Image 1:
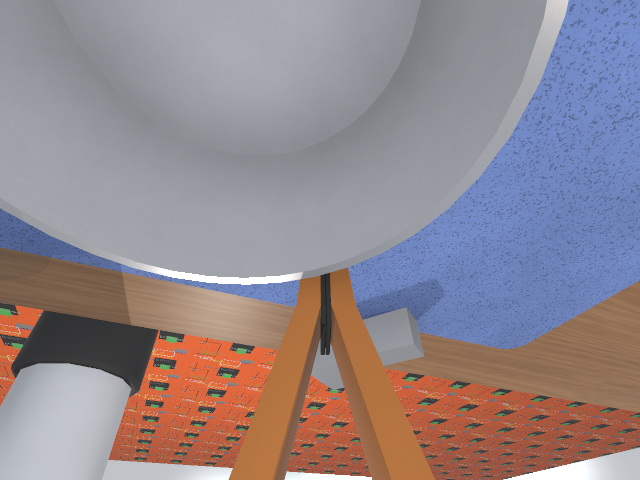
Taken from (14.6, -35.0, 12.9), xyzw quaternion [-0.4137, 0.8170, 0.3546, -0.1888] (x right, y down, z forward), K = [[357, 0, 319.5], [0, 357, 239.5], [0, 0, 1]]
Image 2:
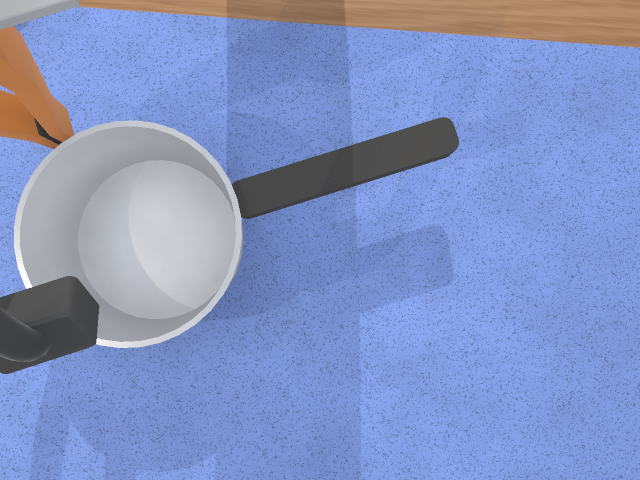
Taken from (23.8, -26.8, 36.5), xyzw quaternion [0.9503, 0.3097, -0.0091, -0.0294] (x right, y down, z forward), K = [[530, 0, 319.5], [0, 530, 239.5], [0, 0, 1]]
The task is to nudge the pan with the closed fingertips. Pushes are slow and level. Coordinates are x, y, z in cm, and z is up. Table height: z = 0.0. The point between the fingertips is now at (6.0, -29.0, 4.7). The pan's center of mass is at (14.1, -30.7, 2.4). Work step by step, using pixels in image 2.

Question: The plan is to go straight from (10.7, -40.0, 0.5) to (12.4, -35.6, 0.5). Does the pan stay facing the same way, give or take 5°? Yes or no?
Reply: Center of mass: (162, 232)
Path: (47, 315) to (106, 278)
Looking along the push, its line passes 0.1 cm right of the center of mass.
That leaves almost no lever to turn it.
Answer: Yes
